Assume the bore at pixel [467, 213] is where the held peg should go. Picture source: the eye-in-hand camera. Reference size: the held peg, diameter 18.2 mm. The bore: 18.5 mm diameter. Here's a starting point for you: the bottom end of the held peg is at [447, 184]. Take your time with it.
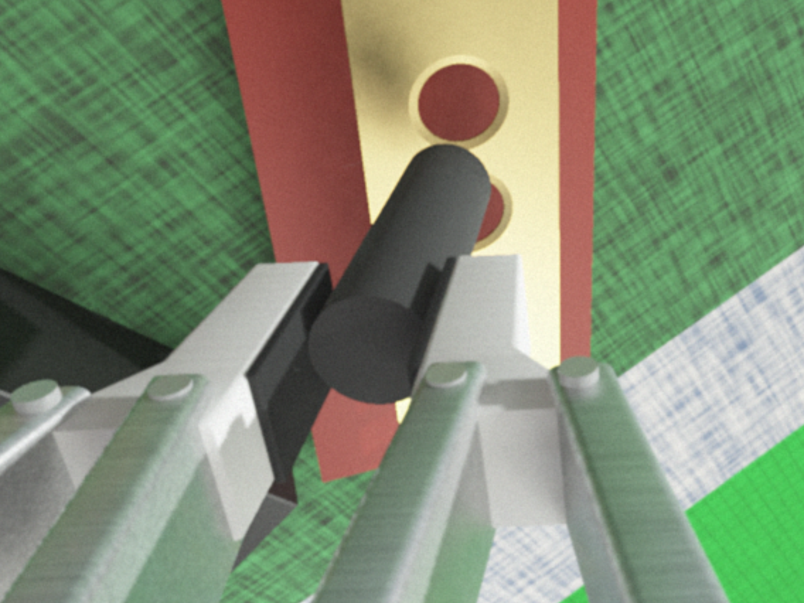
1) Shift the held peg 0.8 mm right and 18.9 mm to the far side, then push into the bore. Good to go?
Not yet. Tilt the held peg's rear end 18° right and 15° to the far side, pivoting on its tip. Then make that move, and guide it straight in.
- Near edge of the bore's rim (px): [451, 183]
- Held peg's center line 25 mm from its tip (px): [426, 233]
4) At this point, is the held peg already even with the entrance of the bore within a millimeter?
No
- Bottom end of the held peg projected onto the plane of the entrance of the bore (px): [429, 151]
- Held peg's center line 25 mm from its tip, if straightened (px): [479, 242]
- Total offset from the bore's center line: 18.9 mm
